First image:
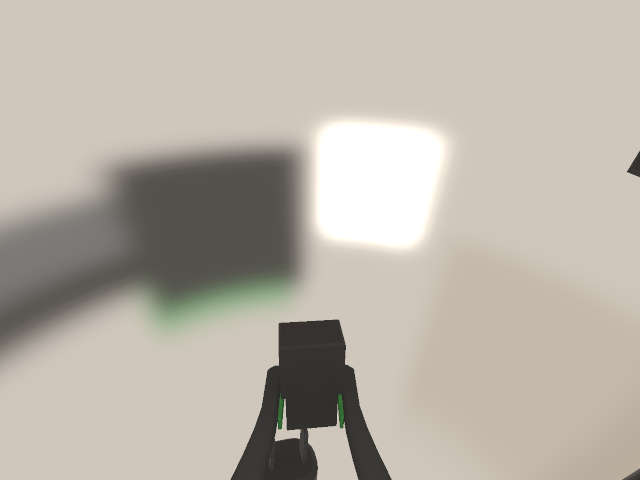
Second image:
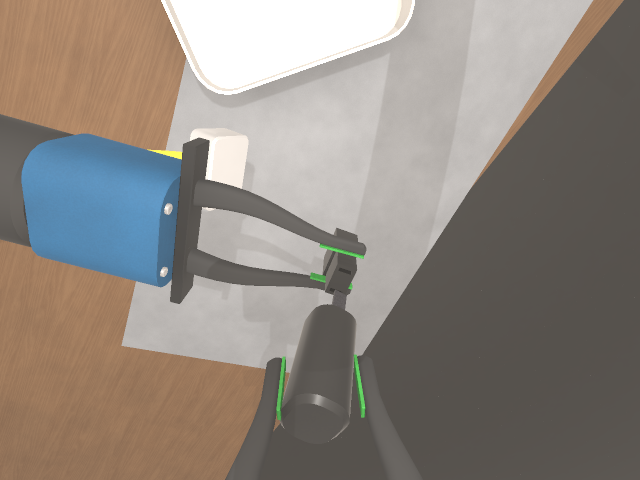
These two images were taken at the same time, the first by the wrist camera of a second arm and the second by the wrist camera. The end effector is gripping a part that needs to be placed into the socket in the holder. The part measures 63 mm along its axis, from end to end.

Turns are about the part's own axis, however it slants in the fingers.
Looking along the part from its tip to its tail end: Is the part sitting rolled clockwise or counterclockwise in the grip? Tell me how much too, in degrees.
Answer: 30° counterclockwise

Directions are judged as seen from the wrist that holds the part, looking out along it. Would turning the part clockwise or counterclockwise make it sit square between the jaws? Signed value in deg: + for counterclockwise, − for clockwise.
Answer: 30

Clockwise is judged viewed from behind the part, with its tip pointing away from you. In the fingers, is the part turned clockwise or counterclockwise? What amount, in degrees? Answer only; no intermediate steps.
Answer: 30° clockwise

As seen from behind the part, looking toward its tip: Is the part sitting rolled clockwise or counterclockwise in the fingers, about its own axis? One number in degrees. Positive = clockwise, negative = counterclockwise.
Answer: 30
